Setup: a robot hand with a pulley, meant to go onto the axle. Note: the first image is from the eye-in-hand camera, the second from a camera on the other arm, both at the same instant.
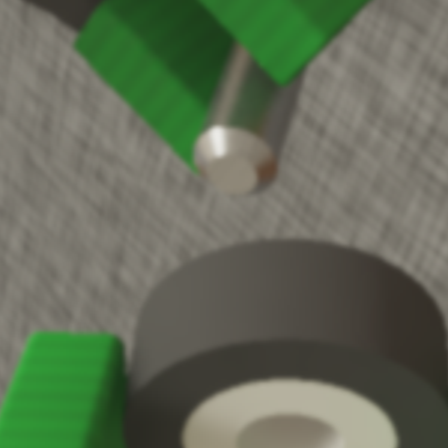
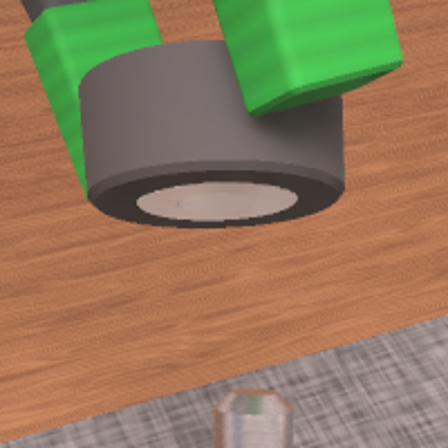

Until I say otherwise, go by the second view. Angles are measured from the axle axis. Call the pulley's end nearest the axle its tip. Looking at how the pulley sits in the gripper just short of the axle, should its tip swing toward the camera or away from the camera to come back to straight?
Its tip should swing 9° away from the camera.
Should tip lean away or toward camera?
away
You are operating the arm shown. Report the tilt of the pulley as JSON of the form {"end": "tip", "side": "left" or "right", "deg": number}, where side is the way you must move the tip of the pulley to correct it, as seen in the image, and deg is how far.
{"end": "tip", "side": "left", "deg": 4}
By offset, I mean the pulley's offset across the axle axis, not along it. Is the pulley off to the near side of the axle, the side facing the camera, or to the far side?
far
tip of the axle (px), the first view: (231, 174)
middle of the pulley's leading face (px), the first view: (292, 343)
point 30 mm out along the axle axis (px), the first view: (161, 383)
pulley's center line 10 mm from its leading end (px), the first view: (290, 425)
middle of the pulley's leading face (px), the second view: (217, 203)
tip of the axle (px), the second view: (254, 391)
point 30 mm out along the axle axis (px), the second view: (261, 111)
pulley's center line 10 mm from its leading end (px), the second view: (212, 115)
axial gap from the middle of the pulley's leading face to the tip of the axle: 21.2 mm
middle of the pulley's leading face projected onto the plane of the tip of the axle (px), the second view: (216, 379)
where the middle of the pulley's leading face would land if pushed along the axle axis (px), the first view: (328, 199)
